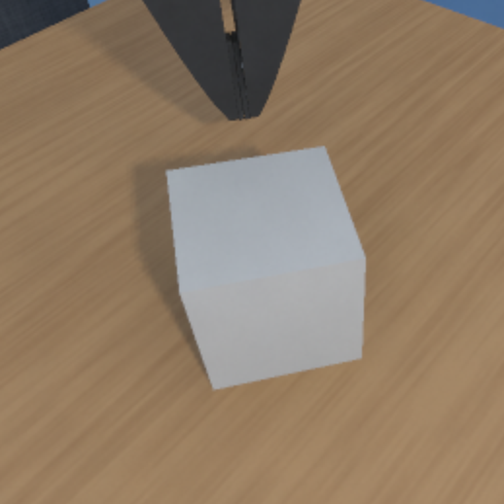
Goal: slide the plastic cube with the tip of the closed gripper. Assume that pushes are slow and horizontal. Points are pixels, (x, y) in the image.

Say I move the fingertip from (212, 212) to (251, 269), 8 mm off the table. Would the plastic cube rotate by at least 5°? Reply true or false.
false
